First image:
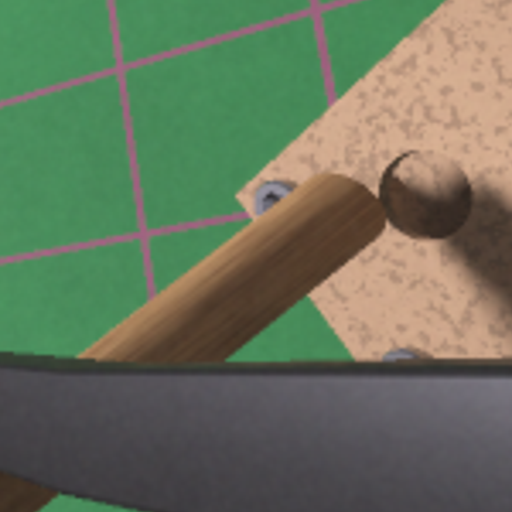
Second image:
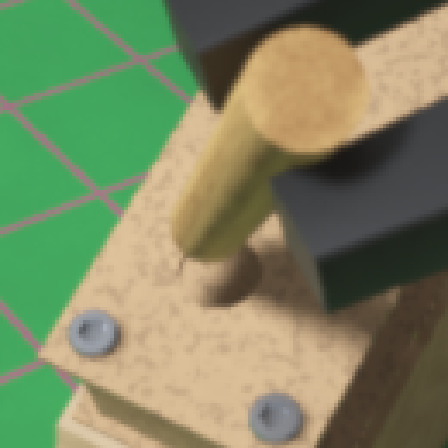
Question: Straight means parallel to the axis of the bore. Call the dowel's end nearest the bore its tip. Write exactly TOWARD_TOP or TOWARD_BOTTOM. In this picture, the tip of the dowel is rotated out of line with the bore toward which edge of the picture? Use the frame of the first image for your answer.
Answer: TOWARD_TOP
